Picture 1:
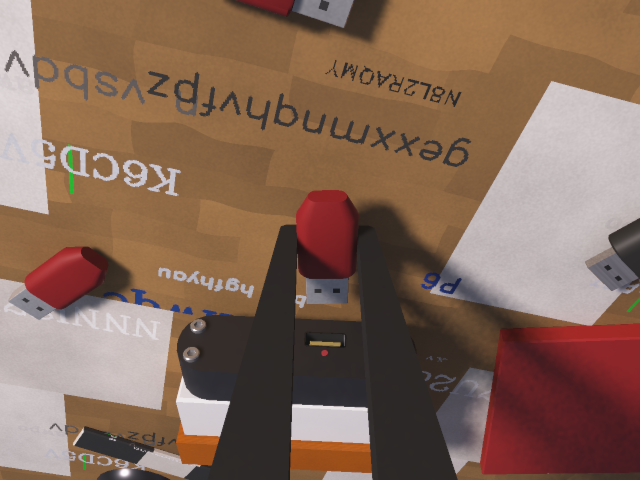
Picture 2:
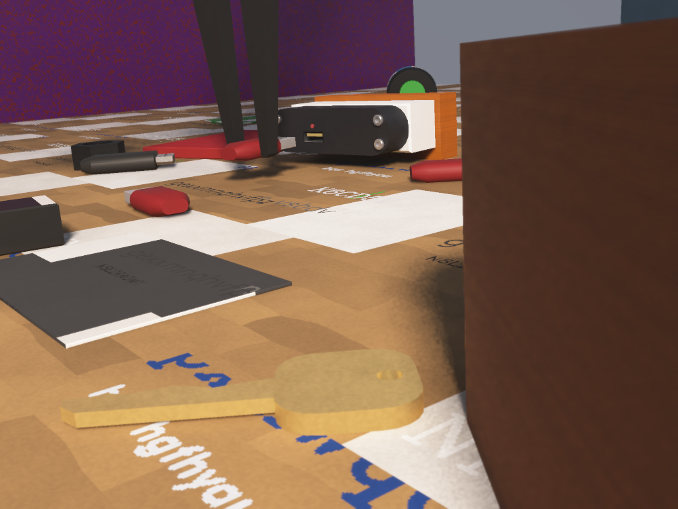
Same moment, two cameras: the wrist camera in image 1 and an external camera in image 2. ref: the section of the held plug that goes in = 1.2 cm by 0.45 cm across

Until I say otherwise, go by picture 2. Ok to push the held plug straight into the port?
No. Roll the held plug 2.6° clockwise, as seen from its back end. Then guide it straight in.
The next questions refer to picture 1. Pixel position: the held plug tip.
[327, 298]
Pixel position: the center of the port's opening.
[325, 339]
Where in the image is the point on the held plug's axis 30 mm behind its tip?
[327, 220]
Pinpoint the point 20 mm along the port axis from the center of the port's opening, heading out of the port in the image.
[327, 297]
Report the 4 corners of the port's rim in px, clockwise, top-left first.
[305, 332], [345, 334], [344, 347], [305, 345]
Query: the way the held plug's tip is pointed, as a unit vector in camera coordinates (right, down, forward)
[0.01, 0.74, 0.67]
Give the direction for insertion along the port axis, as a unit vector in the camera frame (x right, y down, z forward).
[-0.02, 0.73, 0.68]
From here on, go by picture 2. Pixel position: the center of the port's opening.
[313, 136]
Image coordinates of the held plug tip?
[286, 142]
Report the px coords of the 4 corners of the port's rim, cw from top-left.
[303, 131], [322, 132], [323, 142], [304, 141]
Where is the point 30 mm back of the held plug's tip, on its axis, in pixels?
[241, 151]
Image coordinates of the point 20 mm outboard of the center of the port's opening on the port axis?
[285, 141]
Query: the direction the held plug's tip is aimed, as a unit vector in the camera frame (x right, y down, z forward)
[0.61, -0.25, 0.75]
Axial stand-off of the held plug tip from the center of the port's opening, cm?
1.9 cm
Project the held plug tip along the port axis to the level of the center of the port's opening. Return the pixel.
[313, 137]
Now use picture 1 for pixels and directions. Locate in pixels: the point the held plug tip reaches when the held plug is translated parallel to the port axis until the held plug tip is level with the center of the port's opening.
[325, 339]
